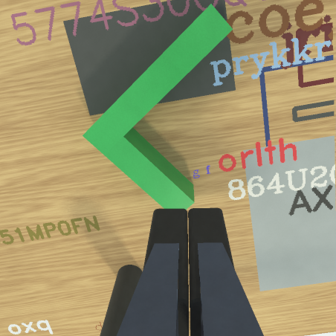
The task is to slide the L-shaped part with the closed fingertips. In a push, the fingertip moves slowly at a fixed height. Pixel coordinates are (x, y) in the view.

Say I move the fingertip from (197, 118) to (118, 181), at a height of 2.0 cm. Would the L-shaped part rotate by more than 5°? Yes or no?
Yes
